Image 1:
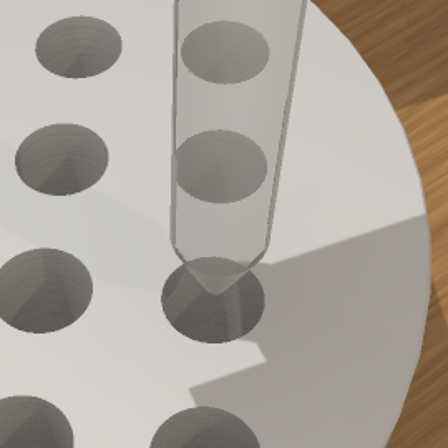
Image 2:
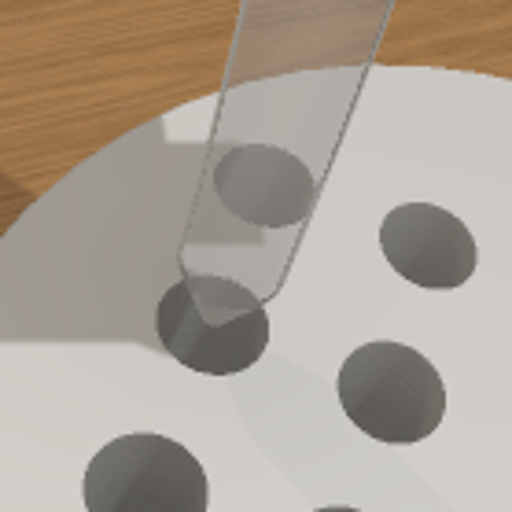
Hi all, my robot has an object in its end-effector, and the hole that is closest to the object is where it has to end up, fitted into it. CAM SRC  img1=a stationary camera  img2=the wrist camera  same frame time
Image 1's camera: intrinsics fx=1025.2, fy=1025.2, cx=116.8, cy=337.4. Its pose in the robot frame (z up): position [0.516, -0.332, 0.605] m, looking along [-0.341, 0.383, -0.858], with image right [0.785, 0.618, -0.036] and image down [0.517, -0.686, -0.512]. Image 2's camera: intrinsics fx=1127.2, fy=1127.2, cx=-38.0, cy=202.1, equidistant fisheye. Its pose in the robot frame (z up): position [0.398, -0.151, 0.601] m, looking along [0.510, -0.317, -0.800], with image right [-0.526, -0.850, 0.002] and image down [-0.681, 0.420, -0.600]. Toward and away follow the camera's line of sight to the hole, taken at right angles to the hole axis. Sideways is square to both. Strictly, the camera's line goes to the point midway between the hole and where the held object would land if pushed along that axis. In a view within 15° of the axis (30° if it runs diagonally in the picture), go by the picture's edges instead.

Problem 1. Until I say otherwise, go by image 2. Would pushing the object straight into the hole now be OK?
Yes. It's lined up and straight, so guide it straight in.
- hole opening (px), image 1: [212, 299]
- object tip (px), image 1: [215, 284]
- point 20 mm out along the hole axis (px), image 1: [217, 237]
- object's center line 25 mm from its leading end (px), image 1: [222, 203]
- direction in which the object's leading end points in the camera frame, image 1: [0.03, 0.51, 0.86]
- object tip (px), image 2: [214, 314]
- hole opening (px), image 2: [213, 323]
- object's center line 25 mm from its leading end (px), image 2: [244, 228]
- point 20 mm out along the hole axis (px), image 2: [236, 258]
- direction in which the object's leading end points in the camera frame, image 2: [0.00, 0.60, 0.80]
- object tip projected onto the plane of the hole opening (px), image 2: [210, 326]
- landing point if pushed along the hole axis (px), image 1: [214, 295]
